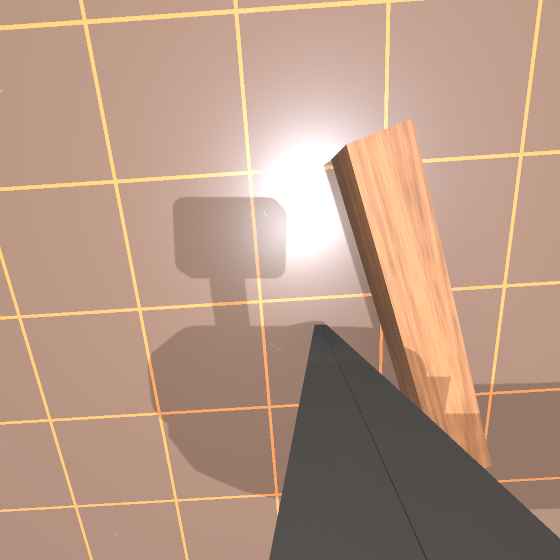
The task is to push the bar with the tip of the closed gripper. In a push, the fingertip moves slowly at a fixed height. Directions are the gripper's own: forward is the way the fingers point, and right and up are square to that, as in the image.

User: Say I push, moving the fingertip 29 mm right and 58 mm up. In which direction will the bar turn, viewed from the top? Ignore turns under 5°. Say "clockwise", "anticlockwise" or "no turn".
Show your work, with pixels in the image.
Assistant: The push goes from (319, 336) to (395, 207).
In the image, it goes mostly up.
The center of mass is at (413, 315). Projected to the push's height, it's at (403, 308).
The push's line passes left of the center of mass.
Pushing up, left of the center of mass, turns it clockwise.
Answer: clockwise

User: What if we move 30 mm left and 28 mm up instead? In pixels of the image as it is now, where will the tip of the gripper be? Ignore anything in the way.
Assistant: (253, 277)

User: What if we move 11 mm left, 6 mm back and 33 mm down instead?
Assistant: (295, 407)
